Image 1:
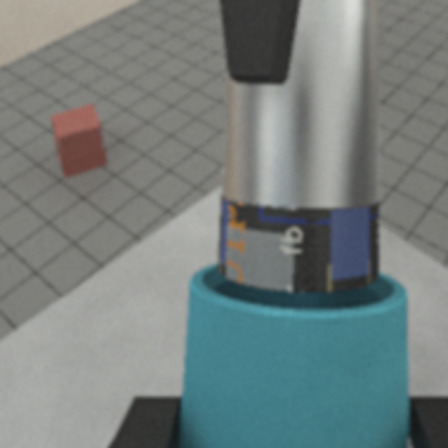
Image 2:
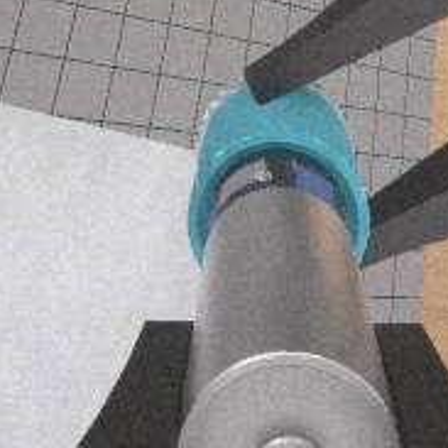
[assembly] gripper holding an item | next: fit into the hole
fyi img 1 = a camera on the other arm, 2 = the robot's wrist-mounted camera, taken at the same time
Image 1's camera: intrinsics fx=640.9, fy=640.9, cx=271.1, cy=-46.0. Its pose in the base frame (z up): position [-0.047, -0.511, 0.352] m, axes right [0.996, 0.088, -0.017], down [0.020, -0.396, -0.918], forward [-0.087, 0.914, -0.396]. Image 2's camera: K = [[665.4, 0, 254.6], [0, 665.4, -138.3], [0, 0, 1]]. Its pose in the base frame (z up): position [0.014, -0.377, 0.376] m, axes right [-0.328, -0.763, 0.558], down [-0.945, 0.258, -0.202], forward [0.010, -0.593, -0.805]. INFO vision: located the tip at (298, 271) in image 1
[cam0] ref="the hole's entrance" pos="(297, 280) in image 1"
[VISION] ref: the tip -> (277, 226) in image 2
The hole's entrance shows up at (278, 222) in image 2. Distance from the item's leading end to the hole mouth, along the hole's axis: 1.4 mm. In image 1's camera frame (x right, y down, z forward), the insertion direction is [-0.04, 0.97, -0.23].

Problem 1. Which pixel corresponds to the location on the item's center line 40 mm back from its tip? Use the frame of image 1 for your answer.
(303, 23)
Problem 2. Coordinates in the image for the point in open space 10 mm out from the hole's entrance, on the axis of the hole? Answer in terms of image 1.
(299, 214)
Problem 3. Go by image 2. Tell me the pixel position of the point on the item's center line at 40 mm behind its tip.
(285, 398)
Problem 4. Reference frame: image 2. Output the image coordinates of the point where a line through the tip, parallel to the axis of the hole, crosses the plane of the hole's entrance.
(277, 222)
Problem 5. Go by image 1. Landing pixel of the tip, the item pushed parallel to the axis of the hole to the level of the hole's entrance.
(297, 280)
